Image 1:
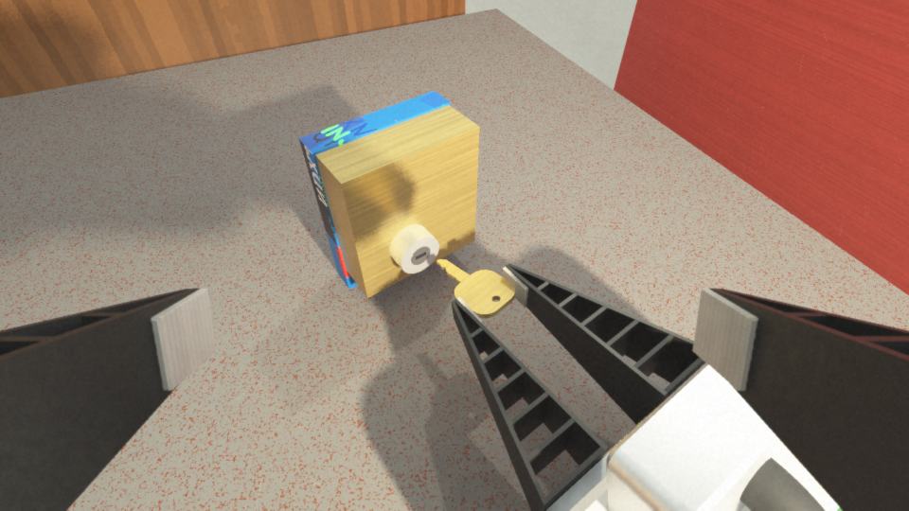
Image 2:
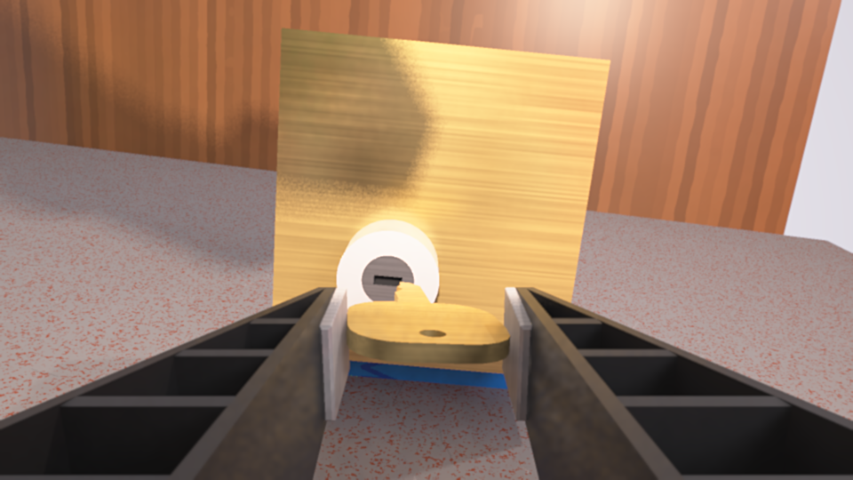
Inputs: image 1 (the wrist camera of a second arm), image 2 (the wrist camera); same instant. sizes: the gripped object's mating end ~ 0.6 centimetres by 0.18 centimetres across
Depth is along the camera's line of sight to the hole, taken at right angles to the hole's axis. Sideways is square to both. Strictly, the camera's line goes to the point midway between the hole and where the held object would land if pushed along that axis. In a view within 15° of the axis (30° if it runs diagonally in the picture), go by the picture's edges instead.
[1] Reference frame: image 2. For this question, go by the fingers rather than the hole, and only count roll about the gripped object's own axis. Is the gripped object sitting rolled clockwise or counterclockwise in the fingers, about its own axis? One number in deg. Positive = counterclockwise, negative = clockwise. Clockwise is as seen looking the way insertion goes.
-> -4

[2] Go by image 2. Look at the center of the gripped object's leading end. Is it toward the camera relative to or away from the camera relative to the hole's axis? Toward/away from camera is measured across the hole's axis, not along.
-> toward

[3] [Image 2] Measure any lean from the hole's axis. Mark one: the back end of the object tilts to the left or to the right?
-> right

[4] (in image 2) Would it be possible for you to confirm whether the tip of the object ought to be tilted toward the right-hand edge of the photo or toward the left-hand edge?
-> It ought to be tilted toward the right-hand edge.

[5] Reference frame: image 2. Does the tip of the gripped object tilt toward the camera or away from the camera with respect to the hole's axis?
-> away
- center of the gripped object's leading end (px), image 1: (438, 261)
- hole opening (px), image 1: (420, 255)
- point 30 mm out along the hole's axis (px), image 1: (455, 292)
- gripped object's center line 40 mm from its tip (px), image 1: (496, 301)
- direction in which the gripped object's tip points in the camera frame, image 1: [-0.68, -0.44, 0.58]
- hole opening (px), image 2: (387, 280)
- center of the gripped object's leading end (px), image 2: (403, 286)
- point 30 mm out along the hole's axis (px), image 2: (377, 332)
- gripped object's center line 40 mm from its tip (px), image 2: (432, 343)
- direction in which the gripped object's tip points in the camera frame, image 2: [-0.14, -0.13, 0.98]
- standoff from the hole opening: 10.3 mm
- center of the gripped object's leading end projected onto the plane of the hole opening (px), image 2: (405, 272)
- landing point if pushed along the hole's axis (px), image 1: (426, 249)

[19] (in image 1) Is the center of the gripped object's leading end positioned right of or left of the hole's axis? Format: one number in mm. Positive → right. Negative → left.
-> 4.4

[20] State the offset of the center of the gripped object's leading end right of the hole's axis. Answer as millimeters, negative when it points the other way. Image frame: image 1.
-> 4.4
